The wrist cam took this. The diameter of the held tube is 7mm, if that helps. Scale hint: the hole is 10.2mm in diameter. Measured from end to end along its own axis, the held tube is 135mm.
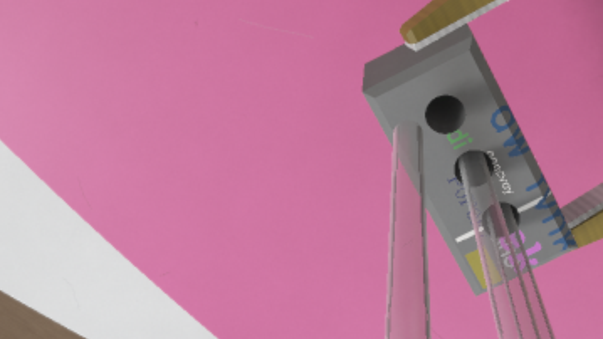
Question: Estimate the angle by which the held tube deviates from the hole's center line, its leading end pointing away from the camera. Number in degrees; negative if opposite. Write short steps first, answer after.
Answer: If it were straight, the held tube would be seen about 18° from end-on
It's seen about 21° from end-on
Its rear end leans 21 - 18 = 3° away from the camera, so its leading end points towards the camera
=> -3
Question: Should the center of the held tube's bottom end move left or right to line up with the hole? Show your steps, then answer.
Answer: Leading end at (408, 133), hole at (445, 114)
Gap along the axis ≈ 10.4 mm
Pushed straight in, it lands at (407, 121)
Its miss has a component of 38.9 px left
Scale that way ≈ 4.01 px/mm
Offset = 38.9 / 4.01 = 9.7 mm
=> Right
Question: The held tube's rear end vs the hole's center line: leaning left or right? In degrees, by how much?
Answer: Left, 2 degrees
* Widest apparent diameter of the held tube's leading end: 29 px
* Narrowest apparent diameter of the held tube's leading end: 27 px
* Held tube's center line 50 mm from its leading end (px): (408, 231)
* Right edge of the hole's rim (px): (465, 111)
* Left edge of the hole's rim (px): (425, 117)
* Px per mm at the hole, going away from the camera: 3.8
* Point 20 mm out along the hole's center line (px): (451, 139)
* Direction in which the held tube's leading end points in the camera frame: [0.00, -0.32, 0.95]
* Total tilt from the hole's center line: 4 degrees
